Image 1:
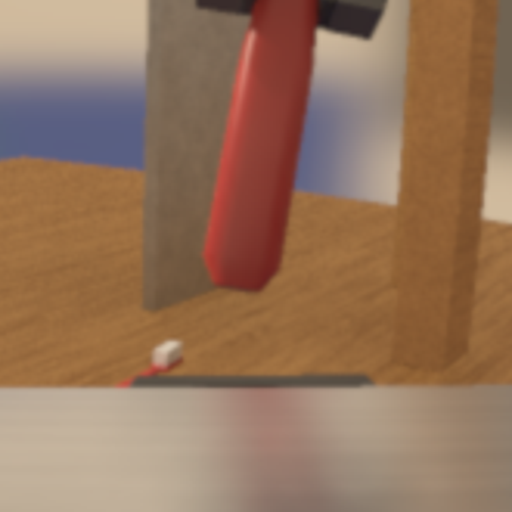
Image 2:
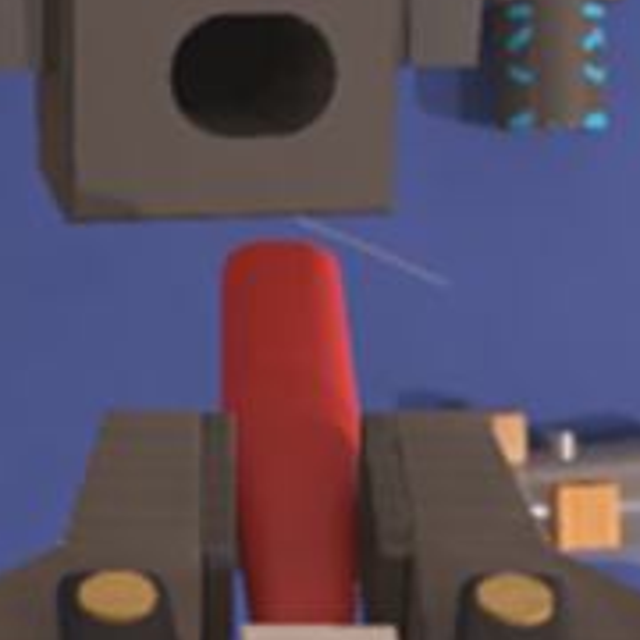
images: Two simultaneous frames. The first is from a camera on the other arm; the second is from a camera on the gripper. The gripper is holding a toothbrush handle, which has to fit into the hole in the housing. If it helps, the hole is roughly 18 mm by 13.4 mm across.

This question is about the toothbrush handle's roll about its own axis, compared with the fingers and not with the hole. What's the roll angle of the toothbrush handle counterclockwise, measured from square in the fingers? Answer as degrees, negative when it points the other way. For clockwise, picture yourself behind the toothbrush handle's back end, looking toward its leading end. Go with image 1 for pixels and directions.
0
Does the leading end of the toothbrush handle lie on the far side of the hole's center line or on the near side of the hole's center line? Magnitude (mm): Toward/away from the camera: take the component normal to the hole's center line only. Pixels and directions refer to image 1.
far side, 17.0 mm
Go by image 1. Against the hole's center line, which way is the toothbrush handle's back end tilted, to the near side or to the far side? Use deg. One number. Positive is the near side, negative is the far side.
-12
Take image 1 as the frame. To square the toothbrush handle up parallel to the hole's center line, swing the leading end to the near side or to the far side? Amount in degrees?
far side, 12°
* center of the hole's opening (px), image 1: (241, 394)
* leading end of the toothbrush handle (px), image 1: (237, 289)
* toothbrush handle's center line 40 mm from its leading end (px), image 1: (280, 41)
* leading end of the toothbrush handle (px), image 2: (278, 258)
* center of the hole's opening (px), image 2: (253, 75)
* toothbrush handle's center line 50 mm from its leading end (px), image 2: (296, 533)
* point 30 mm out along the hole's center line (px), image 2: (321, 115)
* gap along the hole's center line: 12.5 mm
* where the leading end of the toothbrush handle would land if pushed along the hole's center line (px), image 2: (253, 233)
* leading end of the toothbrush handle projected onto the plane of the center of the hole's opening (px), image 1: (237, 372)
